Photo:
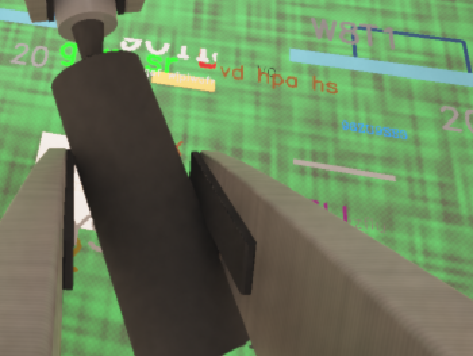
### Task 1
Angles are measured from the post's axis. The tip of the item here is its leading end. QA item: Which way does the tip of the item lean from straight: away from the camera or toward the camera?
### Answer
The tip leans 1.9° toward the camera.
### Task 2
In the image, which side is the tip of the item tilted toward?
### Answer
Left
